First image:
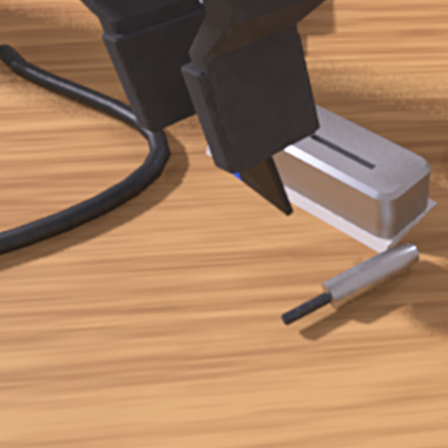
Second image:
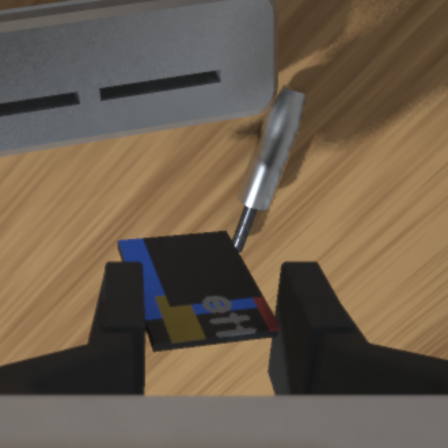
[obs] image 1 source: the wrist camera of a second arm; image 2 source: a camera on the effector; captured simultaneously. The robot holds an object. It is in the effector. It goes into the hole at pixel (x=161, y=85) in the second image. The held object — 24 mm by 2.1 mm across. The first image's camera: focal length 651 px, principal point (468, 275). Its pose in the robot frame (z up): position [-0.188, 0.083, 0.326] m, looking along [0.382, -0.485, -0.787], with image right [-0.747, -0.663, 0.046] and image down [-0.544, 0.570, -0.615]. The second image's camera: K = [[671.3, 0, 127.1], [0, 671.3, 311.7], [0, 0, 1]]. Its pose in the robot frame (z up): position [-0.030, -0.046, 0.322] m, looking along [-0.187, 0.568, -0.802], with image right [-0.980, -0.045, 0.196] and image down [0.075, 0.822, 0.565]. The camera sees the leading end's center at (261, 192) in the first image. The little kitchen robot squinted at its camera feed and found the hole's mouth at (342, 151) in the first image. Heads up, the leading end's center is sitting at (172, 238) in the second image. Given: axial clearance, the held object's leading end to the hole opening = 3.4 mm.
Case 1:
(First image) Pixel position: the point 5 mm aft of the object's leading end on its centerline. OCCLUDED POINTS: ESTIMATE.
(256, 179)
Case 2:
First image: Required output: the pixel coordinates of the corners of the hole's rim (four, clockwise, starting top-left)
(308, 137), (314, 133), (376, 166), (371, 169)
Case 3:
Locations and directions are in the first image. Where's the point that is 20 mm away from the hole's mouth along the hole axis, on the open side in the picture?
(339, 92)
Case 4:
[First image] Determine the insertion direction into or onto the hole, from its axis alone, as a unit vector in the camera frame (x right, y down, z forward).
[-0.11, 0.68, 0.73]
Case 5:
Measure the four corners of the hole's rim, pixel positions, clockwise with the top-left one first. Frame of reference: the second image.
(99, 88), (220, 69), (221, 82), (100, 101)
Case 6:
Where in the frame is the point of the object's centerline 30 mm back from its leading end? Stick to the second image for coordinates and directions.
(215, 333)
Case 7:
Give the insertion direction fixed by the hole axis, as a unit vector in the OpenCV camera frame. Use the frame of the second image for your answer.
[-0.19, -0.48, 0.86]
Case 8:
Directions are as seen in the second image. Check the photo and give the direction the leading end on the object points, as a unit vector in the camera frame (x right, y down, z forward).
[-0.21, -0.65, 0.73]
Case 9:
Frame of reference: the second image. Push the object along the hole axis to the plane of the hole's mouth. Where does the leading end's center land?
(168, 232)
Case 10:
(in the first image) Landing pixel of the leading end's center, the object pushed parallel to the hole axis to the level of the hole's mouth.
(262, 201)
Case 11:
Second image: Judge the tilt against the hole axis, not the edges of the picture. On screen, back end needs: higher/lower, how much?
Higher, 13°
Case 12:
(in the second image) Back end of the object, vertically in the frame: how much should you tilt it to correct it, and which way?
13°, up
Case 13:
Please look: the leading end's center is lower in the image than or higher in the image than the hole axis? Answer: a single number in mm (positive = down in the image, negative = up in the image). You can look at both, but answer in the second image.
31.1
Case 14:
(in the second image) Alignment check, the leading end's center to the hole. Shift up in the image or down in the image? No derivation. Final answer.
up
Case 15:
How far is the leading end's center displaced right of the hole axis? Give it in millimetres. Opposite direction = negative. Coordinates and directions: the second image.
2.5
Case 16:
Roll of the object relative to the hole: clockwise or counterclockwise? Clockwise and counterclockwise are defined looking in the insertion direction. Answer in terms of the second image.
clockwise
